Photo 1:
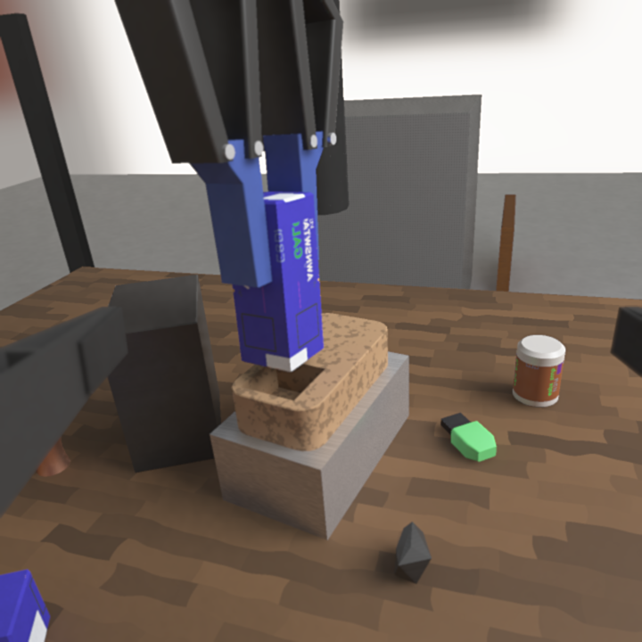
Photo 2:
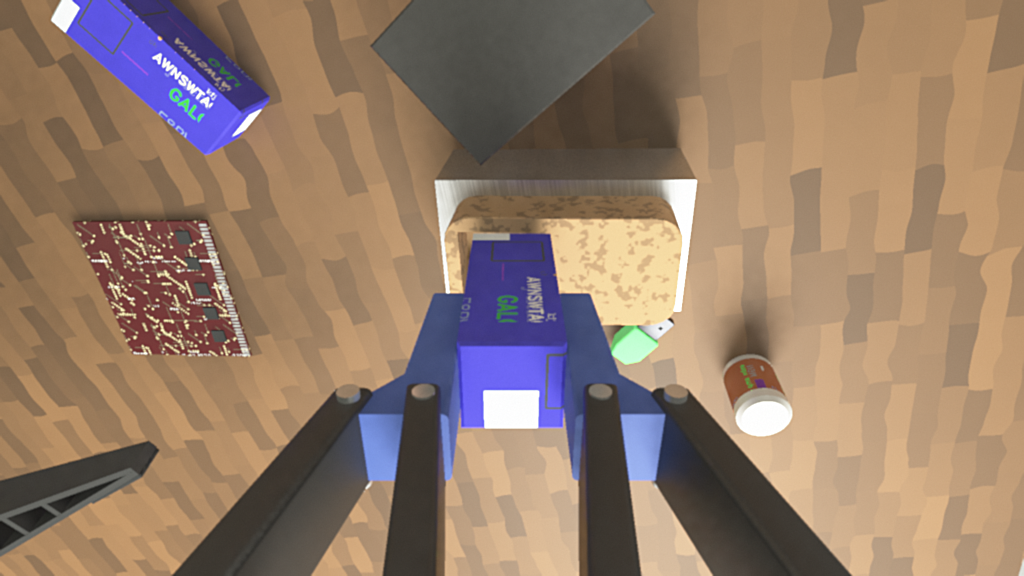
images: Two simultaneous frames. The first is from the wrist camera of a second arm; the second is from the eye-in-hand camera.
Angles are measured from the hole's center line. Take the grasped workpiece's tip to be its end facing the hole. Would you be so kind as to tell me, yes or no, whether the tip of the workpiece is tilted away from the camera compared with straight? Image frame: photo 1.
No
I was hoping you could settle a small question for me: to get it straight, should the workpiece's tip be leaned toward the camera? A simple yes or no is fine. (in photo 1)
No
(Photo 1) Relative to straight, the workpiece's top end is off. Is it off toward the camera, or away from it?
away
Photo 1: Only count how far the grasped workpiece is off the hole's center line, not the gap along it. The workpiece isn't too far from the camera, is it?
Yes, it is.
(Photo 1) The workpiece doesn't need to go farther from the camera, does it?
No, it doesn't.
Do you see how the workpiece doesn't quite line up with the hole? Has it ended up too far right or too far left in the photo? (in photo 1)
It's ended up too far right.
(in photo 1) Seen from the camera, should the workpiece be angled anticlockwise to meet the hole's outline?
Yes
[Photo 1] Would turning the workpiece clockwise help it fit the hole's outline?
No.
